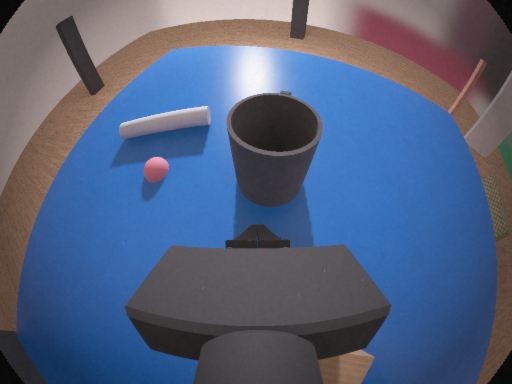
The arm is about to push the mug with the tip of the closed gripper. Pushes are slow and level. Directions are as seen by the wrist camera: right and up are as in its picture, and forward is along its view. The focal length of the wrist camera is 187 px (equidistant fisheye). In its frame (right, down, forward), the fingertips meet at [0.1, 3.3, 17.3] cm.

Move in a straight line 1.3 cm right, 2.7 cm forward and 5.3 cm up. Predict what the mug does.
It slides along with almost no turn.

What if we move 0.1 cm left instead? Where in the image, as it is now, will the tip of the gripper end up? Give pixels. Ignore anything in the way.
[256, 227]

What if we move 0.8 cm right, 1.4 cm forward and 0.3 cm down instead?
[265, 227]
